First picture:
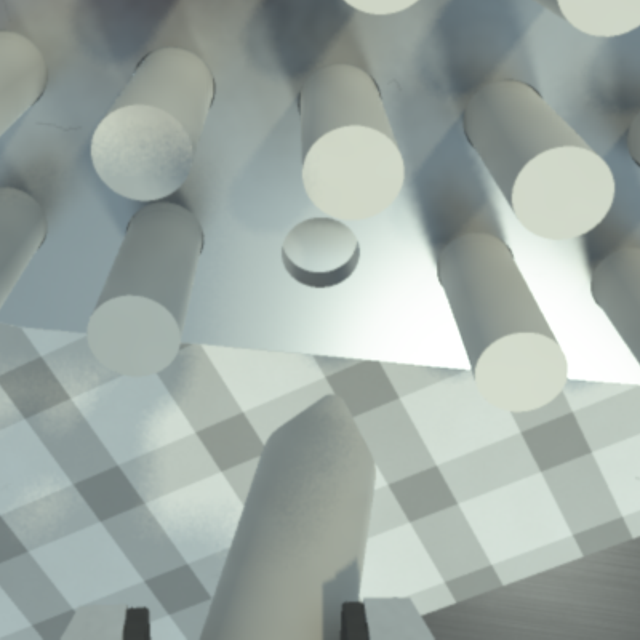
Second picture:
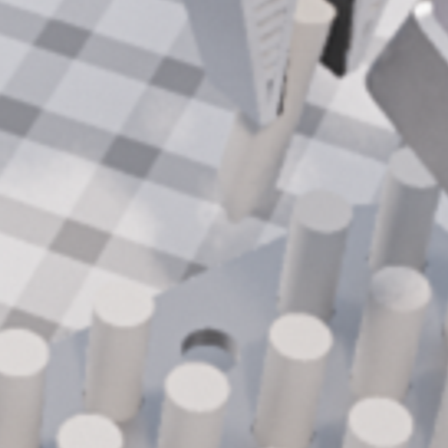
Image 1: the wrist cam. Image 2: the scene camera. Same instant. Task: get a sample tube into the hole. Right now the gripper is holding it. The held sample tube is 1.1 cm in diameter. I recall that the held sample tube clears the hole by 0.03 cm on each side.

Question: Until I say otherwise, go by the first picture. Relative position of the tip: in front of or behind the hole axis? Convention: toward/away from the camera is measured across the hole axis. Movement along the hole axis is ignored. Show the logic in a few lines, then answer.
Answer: The first picture: tip at (332, 405), hole at (320, 253)
The second picture: tip at (233, 218), hole at (210, 350)
Let g be the gap along the axis, d the offset away from the first picture's camera, and s the offset to the right in the first picture
s ≈ 0.1 mm
In the first picture it looks 16.0 mm out along the axis: 0.45 g + 0.89 d = 16.0
In the second picture it looks 24.2 mm out along the axis: 0.66 g + 0.45 d - 0.6 s = 24.2
Solving: g = 37.4 mm, d = -0.9 mm
=> In front
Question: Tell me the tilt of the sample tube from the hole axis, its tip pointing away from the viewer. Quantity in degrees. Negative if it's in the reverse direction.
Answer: 1
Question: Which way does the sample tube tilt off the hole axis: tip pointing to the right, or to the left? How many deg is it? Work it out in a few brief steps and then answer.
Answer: Tip at (332, 405)
20 mm back along its center line: (299, 547)
If it were straight, that would be at (344, 552)
The difference has a component of 44.5 px to the left
At about 11.95 px/mm, that's 44.5 / 11.95 = 3.7 mm
Its tail end leans asin(3.7 / 20) = 11° that way, so its tip points to the right
=> 11° right
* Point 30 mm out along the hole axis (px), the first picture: (329, 371)
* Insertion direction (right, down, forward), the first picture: [0.02, -0.35, 0.94]
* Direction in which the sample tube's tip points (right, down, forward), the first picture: [0.21, -0.33, 0.92]
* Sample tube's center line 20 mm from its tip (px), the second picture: (261, 133)
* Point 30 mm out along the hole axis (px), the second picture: (226, 243)
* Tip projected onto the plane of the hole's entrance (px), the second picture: (212, 353)
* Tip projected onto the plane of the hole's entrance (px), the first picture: (320, 248)
